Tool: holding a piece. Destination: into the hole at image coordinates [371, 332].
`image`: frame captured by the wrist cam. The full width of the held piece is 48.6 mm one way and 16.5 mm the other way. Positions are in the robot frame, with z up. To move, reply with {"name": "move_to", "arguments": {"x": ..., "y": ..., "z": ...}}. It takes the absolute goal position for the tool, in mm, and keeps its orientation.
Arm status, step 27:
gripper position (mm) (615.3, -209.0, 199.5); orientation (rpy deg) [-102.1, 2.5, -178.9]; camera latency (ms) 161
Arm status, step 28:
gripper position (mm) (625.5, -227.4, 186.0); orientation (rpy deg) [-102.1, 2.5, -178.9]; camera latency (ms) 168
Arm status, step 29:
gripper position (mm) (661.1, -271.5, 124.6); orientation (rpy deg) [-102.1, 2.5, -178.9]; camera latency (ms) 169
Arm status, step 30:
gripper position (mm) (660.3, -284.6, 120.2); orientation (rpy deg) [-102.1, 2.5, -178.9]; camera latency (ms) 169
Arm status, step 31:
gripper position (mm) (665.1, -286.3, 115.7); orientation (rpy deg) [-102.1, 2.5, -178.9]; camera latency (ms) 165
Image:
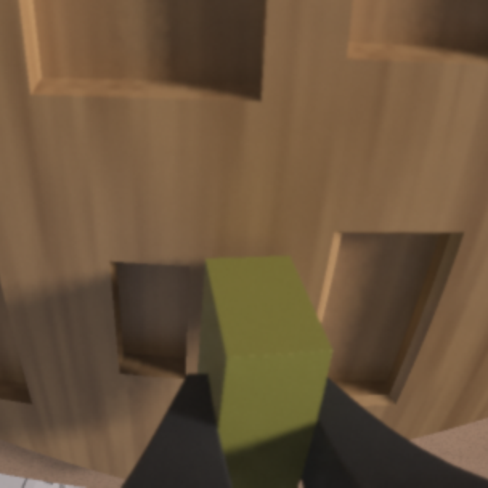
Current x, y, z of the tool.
(665.1, -286.3, 115.7)
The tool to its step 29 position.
{"name": "move_to", "arguments": {"x": 661.1, "y": -271.5, "z": 124.6}}
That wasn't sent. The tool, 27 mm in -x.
{"name": "move_to", "arguments": {"x": 638.1, "y": -286.3, "z": 115.7}}
